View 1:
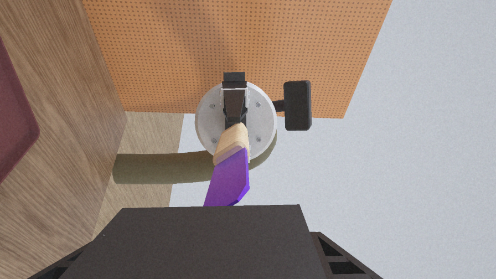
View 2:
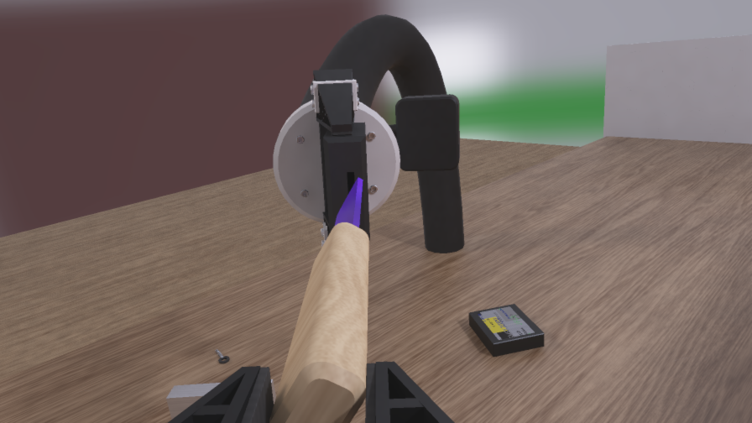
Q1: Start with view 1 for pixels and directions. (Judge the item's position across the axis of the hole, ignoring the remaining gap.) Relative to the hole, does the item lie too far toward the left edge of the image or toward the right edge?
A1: It lies too far toward the right edge.

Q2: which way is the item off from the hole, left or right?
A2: right

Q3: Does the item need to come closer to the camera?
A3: No.
